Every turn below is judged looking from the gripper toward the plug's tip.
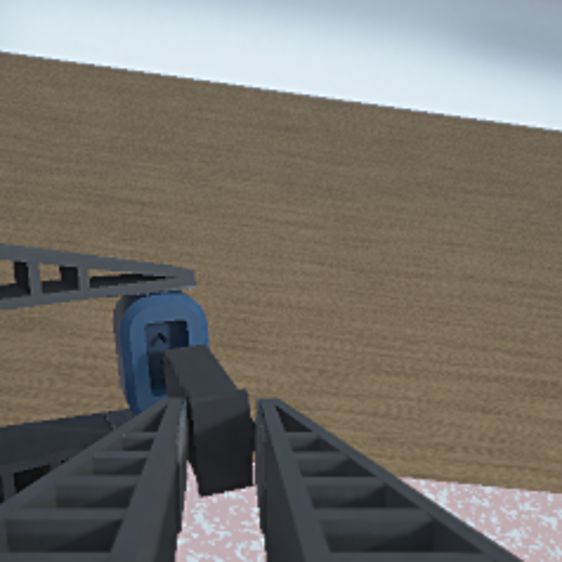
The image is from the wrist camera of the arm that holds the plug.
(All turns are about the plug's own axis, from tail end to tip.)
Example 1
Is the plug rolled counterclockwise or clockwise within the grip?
counterclockwise
